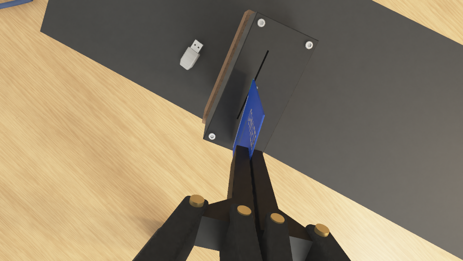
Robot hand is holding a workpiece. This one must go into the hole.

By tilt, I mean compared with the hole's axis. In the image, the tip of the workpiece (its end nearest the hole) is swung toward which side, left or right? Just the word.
right

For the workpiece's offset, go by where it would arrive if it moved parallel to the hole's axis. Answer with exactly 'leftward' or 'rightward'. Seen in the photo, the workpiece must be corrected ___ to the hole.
rightward

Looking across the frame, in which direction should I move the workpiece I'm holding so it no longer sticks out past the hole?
To the right.

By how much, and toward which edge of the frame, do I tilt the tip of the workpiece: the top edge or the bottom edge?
2° toward the bottom edge

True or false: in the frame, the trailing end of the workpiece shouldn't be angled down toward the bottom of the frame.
True

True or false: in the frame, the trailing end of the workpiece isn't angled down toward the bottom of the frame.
False

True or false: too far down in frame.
True

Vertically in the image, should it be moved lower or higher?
Higher

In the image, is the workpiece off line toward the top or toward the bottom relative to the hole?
Toward the bottom

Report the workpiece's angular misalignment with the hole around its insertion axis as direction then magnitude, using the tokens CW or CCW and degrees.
CCW 8
